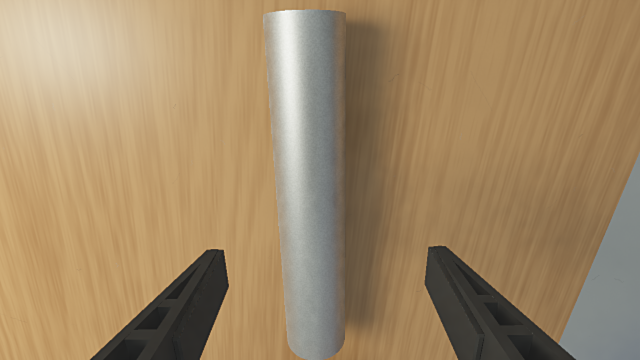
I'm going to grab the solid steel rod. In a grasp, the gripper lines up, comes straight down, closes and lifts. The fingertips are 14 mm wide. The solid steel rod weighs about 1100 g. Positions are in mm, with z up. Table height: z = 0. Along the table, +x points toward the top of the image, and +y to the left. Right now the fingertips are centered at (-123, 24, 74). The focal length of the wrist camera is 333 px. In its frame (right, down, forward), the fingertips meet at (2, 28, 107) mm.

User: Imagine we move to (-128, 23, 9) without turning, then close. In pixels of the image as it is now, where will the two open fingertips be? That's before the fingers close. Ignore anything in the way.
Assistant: (262, 199) and (388, 197)

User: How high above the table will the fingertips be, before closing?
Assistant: 9 mm

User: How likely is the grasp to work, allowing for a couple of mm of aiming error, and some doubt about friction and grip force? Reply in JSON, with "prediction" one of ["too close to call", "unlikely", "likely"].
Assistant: {"prediction": "likely"}
